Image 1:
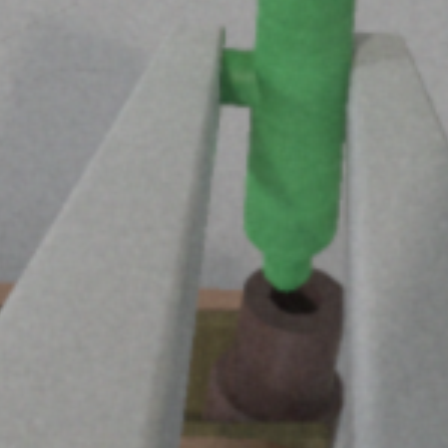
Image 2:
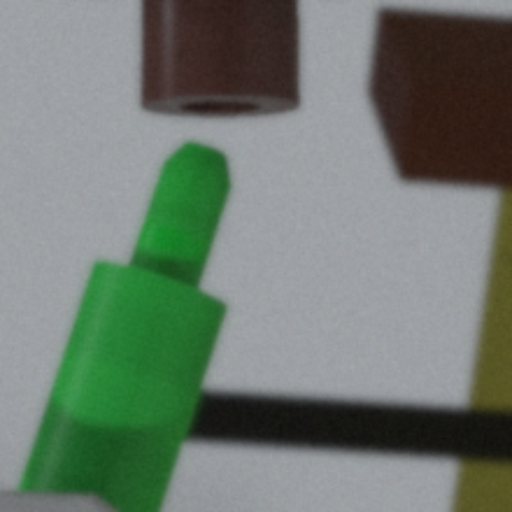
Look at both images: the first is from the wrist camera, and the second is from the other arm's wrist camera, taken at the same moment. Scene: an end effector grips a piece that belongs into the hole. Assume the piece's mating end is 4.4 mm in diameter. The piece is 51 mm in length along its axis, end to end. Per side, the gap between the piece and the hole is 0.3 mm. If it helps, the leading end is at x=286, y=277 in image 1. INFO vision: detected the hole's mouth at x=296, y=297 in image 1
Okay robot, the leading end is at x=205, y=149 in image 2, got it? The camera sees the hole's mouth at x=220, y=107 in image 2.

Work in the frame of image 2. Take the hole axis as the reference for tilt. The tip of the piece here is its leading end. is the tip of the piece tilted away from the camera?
yes
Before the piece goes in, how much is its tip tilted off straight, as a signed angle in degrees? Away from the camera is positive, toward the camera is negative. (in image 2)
+6.8°
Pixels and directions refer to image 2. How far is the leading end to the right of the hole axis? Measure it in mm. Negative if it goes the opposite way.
-0.9
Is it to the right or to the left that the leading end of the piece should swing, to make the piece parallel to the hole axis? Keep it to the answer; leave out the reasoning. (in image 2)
left
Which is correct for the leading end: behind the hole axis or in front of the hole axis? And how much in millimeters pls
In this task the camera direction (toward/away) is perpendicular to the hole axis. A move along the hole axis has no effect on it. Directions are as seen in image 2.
in front, 1.3 mm
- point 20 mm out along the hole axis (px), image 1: x=334, y=112
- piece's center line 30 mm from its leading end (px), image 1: x=302, y=57
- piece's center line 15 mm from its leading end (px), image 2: x=125, y=391
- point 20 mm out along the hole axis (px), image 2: x=222, y=442
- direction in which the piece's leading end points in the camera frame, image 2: [0.31, -0.91, 0.29]
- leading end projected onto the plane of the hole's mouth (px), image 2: x=205, y=104
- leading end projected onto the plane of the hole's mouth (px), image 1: x=281, y=301
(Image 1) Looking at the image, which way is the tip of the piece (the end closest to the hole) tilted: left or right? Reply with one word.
right
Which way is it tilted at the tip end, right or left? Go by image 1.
right
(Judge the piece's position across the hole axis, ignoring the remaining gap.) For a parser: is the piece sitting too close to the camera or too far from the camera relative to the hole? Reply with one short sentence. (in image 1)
It is too close to the camera.
